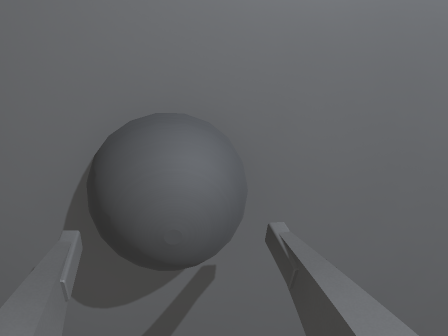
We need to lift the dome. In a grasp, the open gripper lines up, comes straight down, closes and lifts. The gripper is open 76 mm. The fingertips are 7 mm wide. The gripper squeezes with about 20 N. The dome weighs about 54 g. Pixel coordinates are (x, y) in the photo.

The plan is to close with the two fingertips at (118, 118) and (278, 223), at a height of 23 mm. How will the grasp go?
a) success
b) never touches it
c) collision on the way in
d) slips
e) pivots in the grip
d
